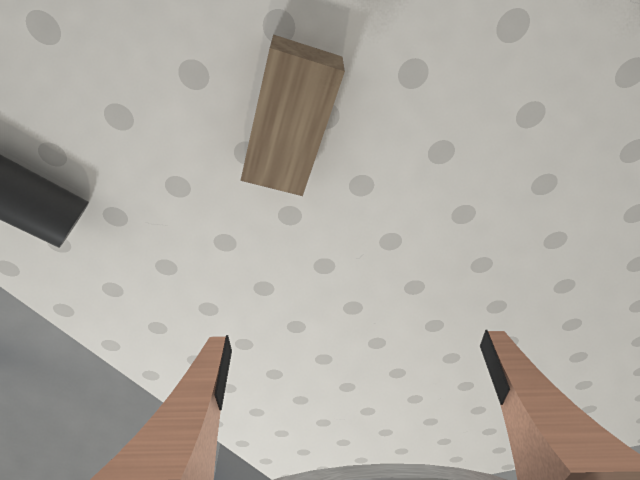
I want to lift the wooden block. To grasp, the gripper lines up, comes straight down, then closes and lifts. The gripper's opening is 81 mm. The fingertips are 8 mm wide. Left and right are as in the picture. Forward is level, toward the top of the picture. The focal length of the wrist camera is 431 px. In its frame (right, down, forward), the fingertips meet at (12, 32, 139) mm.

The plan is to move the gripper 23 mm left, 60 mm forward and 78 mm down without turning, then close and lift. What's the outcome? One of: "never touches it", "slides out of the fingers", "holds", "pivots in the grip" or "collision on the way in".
holds

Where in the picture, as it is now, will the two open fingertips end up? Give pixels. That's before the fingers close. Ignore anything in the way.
(177, 71) and (395, 66)

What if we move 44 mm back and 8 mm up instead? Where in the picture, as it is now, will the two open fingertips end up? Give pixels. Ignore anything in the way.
(242, 433) and (460, 429)

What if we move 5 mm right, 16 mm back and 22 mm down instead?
(258, 321) and (469, 317)

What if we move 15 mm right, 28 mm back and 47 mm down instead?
(289, 293) and (470, 290)

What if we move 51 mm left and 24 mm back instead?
(96, 385) and (322, 381)

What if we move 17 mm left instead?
(176, 343) and (428, 338)

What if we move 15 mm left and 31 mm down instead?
(203, 275) and (418, 270)

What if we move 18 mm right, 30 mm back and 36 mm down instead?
(293, 316) and (481, 312)

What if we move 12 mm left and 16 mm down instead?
(202, 305) and (433, 300)
